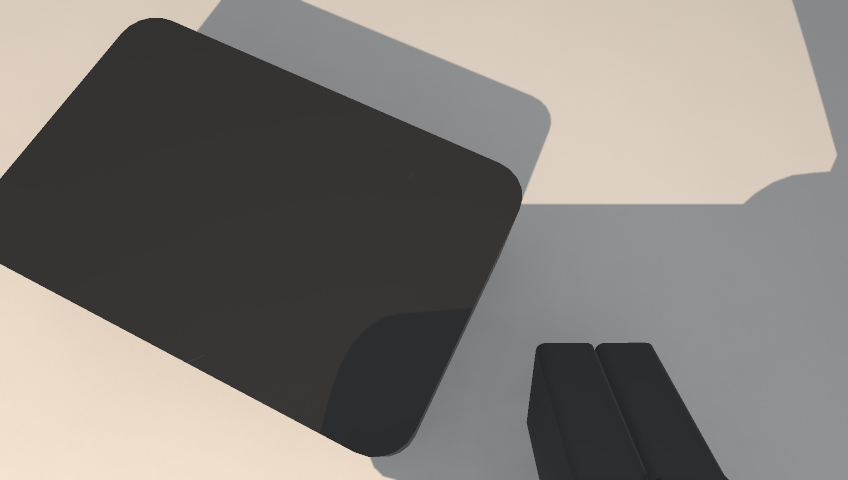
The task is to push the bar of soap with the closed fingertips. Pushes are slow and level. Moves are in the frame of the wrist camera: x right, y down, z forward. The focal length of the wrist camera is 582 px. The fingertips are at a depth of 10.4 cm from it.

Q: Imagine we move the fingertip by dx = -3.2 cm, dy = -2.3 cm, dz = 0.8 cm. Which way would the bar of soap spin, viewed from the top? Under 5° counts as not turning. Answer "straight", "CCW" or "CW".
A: CCW

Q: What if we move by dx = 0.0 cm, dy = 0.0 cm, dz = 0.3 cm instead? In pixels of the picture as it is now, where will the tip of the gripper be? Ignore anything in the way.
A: [582, 381]

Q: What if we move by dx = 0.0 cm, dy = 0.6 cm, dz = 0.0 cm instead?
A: [586, 418]

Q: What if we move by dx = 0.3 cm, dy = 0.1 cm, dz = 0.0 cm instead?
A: [605, 388]

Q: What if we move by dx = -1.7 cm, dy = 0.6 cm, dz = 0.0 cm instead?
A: [490, 416]
